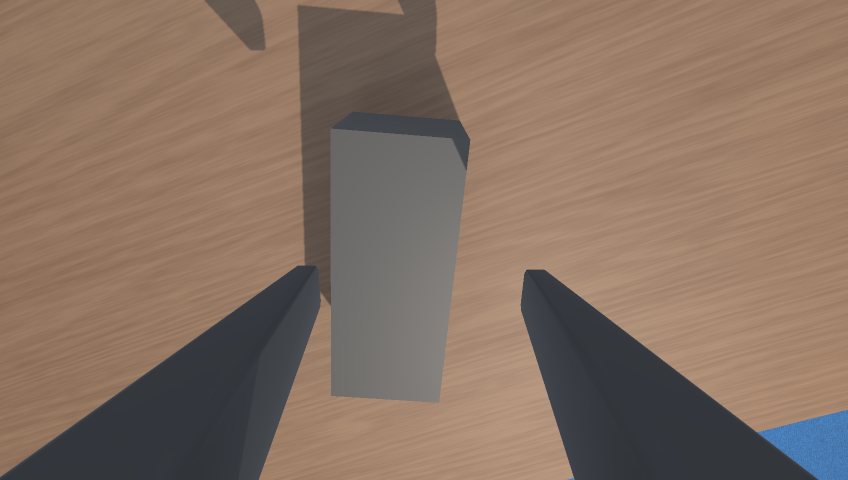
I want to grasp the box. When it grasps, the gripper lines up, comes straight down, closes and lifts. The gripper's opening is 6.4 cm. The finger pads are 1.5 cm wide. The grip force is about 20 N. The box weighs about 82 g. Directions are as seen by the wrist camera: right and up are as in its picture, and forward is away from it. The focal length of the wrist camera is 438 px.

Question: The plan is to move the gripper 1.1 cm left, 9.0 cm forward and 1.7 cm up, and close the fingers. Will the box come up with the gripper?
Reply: Yes.
